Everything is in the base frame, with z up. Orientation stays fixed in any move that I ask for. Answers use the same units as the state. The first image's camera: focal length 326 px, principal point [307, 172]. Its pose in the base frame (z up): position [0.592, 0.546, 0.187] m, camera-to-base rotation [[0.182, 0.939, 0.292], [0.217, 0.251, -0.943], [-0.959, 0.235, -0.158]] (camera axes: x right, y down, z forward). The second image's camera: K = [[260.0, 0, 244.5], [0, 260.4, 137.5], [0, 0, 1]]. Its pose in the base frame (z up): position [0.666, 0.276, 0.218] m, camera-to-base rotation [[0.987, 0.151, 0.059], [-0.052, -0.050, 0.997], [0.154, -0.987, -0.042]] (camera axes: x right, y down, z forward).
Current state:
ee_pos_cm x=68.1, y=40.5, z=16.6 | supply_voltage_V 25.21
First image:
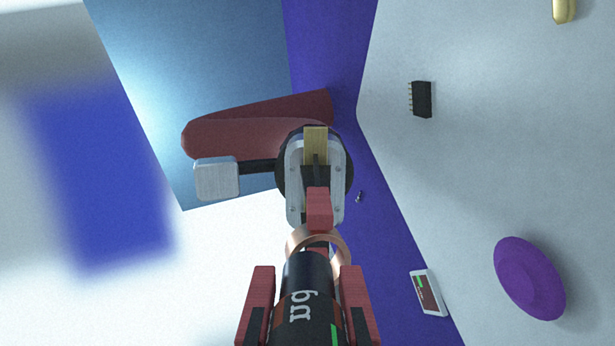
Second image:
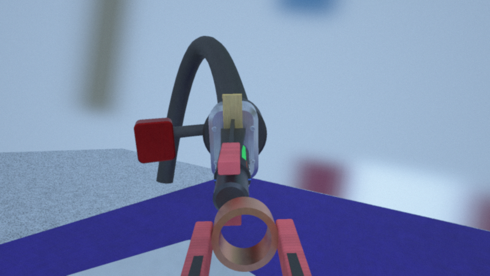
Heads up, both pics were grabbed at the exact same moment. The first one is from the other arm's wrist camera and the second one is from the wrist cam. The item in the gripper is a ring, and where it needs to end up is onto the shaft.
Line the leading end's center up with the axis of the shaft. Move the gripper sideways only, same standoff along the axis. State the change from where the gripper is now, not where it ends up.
x=-0.8, y=-0.1, z=0.4

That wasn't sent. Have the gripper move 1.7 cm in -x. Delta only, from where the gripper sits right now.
x=-1.7, y=0.0, z=0.0
